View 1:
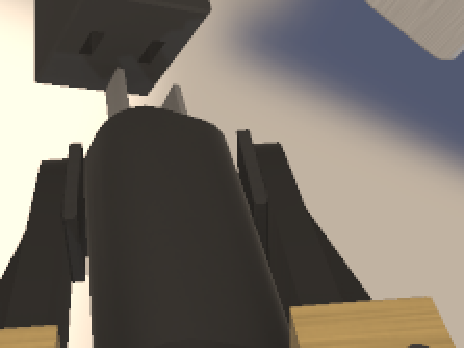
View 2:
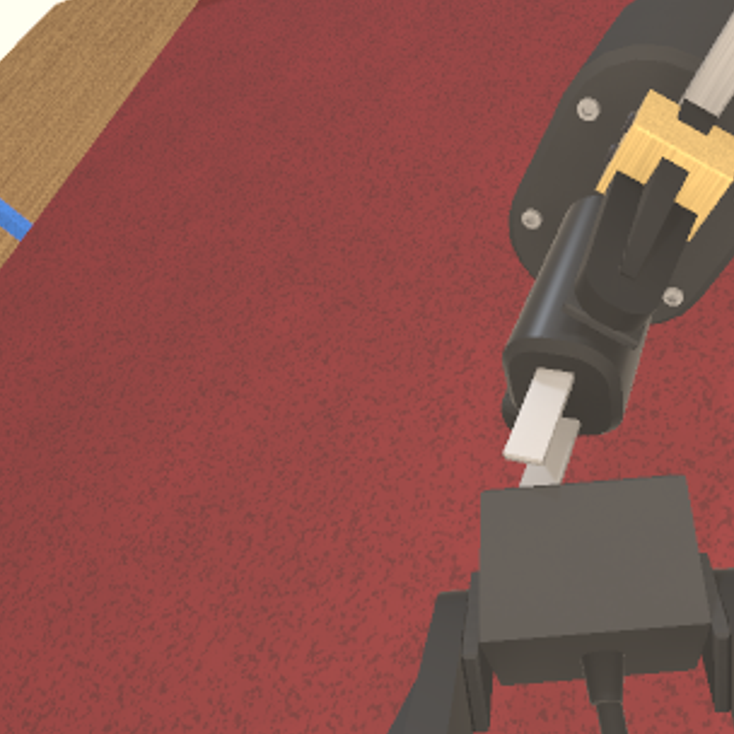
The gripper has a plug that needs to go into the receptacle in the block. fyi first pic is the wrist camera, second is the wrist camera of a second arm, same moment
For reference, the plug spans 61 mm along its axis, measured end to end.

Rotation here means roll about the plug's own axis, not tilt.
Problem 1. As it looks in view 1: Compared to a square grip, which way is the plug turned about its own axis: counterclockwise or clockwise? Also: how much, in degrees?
clockwise, 28°

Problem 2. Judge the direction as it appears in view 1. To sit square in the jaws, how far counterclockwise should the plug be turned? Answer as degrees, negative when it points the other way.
+28

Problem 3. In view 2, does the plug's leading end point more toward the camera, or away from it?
toward

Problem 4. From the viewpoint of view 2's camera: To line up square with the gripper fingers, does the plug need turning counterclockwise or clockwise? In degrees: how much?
clockwise, 28°

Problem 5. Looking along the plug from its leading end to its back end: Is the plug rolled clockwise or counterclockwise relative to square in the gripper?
counterclockwise
